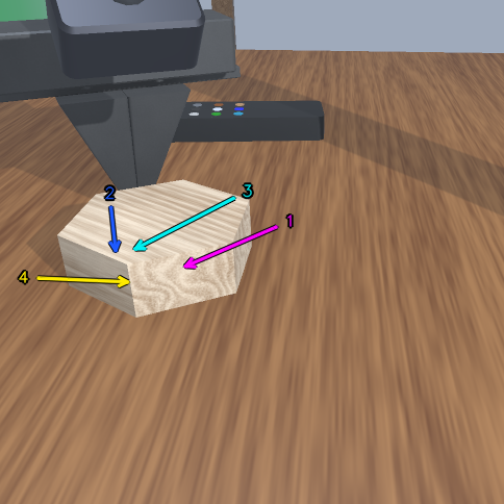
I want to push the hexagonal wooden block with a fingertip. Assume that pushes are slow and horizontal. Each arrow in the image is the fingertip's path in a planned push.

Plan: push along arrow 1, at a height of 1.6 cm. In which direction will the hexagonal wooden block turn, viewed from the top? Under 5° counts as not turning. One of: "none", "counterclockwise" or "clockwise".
clockwise

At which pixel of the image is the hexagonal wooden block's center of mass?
(162, 241)

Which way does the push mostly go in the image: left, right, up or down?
left

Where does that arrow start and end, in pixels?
From (276, 227) to (185, 266)
